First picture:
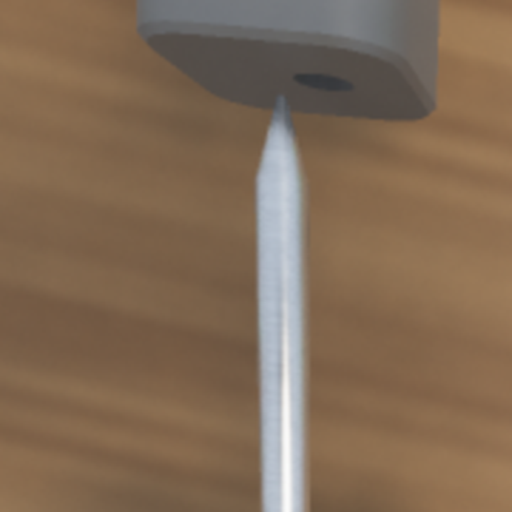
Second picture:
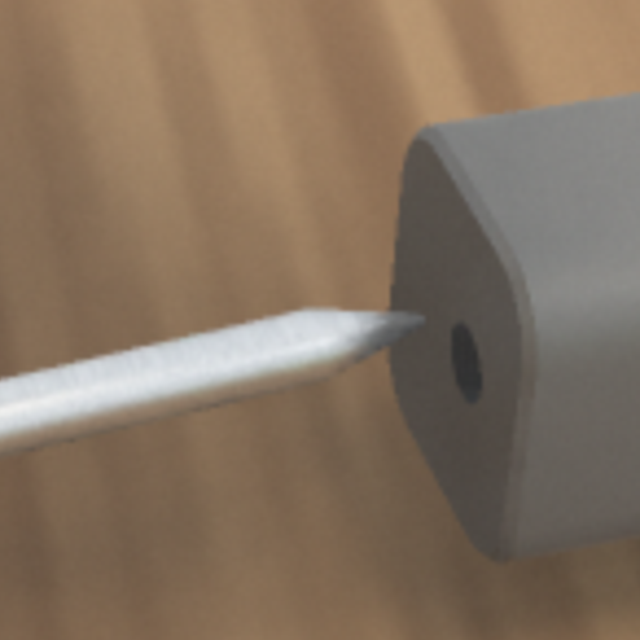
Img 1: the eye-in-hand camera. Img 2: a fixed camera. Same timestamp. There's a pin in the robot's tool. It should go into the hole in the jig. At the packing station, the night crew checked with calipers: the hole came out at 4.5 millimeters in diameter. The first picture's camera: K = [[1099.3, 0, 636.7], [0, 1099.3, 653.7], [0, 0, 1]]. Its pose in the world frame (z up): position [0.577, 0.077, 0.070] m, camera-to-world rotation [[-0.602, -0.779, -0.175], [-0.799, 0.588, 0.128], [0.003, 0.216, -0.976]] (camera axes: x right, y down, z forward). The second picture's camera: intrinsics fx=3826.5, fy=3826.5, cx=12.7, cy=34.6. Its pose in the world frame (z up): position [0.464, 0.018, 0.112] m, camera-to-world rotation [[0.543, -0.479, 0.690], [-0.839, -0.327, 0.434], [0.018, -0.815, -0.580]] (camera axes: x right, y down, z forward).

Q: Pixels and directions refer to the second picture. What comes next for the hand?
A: Swing the pin's rear end 4 degrees up in the image and 4 degrees toward the camera, pivoting on its tip. Shift the pin 3 mm down in the image and 2 mm toward the camera. Then slide it straight in.
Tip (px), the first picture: (281, 96)
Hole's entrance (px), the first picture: (324, 82)
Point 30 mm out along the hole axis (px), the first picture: (317, 480)
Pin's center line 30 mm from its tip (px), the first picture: (285, 492)
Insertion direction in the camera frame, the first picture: [0.08, -0.97, -0.22]
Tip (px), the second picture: (422, 320)
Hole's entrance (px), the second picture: (465, 362)
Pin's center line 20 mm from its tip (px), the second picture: (67, 403)
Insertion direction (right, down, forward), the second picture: [0.96, -0.14, 0.23]
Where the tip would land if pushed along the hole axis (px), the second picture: (448, 315)
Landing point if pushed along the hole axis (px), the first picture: (281, 75)
